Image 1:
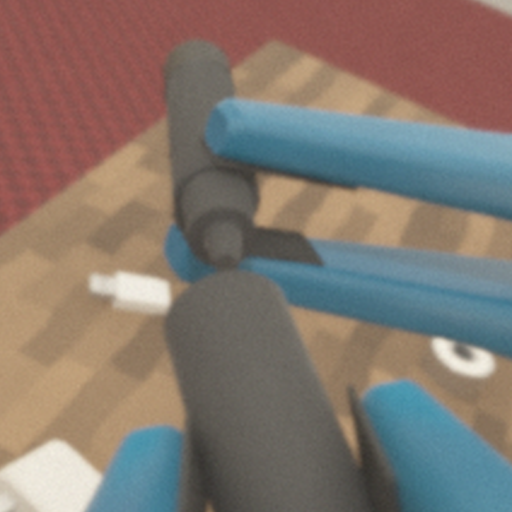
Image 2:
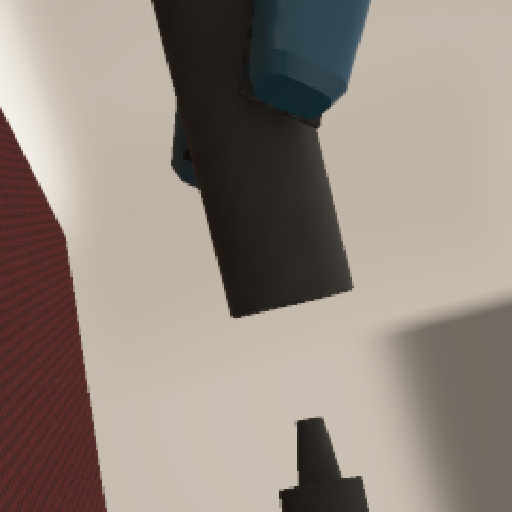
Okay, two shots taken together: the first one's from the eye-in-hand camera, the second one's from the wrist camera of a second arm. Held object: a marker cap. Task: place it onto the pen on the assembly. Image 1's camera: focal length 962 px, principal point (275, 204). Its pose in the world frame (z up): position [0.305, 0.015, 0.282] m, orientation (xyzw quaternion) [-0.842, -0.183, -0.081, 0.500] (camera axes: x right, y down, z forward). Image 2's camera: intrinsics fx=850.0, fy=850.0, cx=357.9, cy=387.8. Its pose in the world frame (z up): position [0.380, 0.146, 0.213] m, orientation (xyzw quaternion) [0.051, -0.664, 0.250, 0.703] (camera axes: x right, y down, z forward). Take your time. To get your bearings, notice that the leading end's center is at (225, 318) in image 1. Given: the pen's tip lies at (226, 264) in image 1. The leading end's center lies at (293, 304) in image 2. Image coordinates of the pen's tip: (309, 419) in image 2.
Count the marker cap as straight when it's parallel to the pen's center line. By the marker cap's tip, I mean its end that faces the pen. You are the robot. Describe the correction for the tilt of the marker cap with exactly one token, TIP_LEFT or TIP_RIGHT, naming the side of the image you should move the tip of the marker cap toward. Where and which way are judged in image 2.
TIP_LEFT
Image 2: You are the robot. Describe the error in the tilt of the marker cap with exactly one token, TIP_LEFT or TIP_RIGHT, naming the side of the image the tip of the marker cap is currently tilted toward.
TIP_RIGHT
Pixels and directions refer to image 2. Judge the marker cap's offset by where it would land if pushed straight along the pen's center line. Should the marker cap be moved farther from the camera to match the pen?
No
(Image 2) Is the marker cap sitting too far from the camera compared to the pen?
Yes
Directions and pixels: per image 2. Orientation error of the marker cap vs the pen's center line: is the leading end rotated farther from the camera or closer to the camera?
farther
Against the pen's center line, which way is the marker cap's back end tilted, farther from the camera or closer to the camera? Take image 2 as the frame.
closer
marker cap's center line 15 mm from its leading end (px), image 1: (261, 419)
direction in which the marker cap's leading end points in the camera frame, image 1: [-0.27, -0.55, 0.79]
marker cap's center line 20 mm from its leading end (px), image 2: (248, 120)
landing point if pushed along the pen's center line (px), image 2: (312, 419)
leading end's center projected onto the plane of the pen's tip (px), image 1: (217, 259)
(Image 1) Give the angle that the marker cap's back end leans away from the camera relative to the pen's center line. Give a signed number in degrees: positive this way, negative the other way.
9
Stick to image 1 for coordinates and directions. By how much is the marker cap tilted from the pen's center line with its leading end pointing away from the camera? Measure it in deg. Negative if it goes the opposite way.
-9
